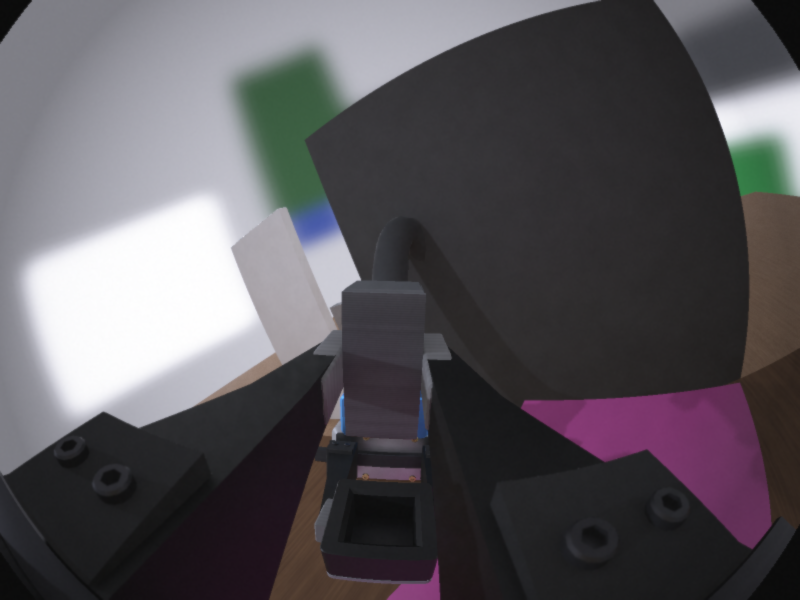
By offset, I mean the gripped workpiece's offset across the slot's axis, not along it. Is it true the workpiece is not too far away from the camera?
No
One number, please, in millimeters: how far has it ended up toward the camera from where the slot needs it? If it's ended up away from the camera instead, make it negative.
-2.0 mm
